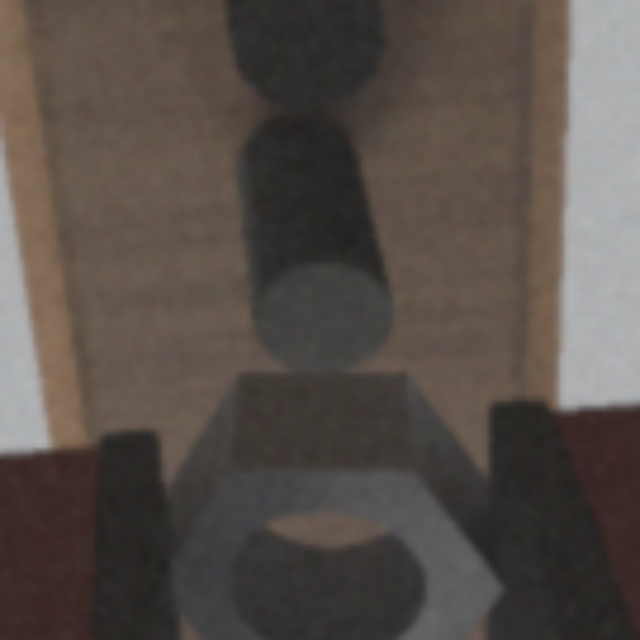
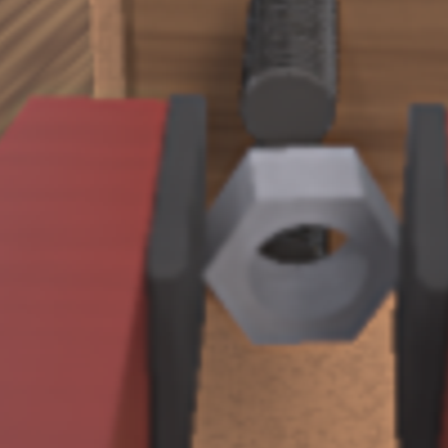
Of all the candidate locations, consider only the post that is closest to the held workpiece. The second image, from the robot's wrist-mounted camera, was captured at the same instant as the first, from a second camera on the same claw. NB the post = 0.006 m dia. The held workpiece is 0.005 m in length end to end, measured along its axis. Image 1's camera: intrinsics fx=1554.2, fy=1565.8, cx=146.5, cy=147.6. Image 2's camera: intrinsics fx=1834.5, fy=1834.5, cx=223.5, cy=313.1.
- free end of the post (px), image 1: (324, 319)

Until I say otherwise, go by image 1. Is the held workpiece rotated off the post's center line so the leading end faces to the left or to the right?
right
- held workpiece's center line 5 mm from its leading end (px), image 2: (306, 271)
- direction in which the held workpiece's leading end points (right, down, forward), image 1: [0.11, -0.50, 0.86]
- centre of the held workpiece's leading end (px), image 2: (298, 219)
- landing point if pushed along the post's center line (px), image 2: (302, 120)
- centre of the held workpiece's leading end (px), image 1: (327, 478)
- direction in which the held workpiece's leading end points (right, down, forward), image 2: [-0.05, -0.60, 0.80]
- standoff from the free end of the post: 1.0 cm
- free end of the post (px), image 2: (288, 111)

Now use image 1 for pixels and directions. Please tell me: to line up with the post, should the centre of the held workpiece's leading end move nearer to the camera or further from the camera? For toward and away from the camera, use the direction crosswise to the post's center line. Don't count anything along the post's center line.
further

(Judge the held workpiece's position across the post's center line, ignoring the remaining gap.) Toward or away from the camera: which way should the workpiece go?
Away from the camera
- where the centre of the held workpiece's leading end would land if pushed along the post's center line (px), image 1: (301, 310)
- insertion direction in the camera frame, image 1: [0.00, -0.47, 0.88]

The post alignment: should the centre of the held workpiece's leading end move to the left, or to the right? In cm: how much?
0.1 cm right

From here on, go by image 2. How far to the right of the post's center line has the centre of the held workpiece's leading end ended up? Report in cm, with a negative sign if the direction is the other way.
0.1
